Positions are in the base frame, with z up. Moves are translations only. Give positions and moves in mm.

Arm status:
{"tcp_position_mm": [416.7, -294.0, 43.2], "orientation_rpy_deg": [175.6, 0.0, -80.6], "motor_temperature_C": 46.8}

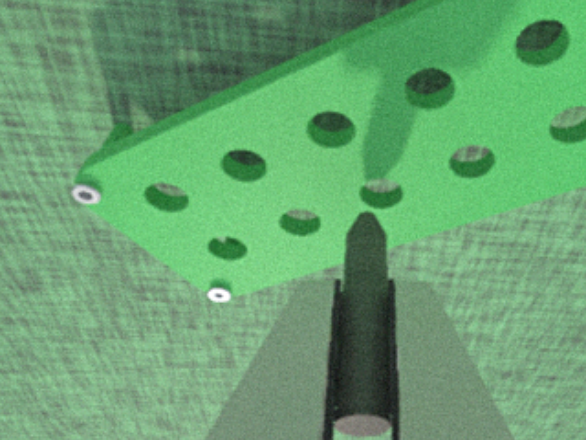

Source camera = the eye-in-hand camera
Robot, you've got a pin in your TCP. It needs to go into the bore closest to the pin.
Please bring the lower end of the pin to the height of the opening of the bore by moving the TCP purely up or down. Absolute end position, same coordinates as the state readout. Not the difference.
[416.7, -294.0, 38.3]
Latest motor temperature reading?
46.8 C
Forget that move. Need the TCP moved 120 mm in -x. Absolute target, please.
[296.7, -294.0, 43.2]
